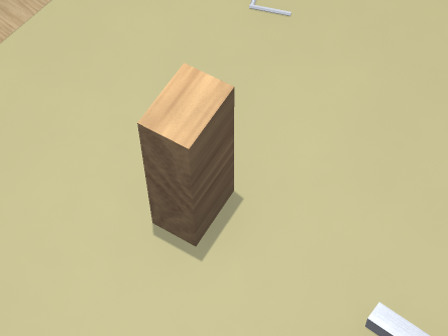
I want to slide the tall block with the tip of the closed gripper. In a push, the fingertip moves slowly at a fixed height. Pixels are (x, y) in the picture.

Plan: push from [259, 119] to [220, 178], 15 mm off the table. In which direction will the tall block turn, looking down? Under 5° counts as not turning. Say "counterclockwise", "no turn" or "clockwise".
clockwise
